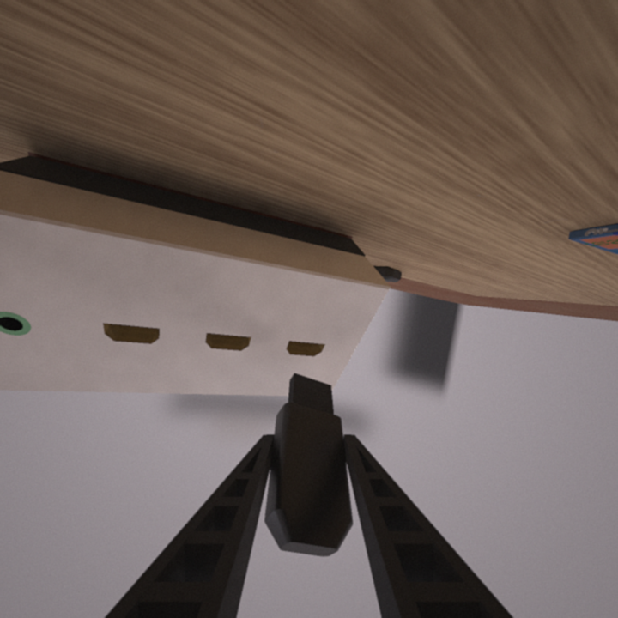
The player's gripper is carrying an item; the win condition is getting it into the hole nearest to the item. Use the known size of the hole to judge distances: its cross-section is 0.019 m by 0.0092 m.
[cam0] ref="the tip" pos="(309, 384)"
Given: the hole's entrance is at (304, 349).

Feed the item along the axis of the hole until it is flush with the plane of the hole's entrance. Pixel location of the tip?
(301, 354)

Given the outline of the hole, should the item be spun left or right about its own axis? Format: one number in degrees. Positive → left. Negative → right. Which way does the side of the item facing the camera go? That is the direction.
+8

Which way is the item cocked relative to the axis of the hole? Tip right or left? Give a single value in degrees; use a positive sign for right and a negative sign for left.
+11

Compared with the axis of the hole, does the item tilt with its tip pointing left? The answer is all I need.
No

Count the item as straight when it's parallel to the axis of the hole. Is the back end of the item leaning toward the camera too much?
Yes

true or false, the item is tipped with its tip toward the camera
false

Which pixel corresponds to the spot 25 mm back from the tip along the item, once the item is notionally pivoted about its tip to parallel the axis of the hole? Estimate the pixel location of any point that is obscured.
(322, 438)

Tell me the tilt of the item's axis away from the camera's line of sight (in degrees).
50

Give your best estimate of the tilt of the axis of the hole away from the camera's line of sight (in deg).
47

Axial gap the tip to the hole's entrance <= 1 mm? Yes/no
No

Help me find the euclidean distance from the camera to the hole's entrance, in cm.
13.2 cm

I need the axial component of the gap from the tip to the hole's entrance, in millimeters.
18.1

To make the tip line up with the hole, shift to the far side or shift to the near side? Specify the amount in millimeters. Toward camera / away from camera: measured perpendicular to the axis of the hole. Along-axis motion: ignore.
3.4 mm to the near side

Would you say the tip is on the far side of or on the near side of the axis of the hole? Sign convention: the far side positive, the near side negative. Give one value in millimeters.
+3.4

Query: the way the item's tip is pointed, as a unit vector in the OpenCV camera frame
[0.00, -0.56, 0.83]
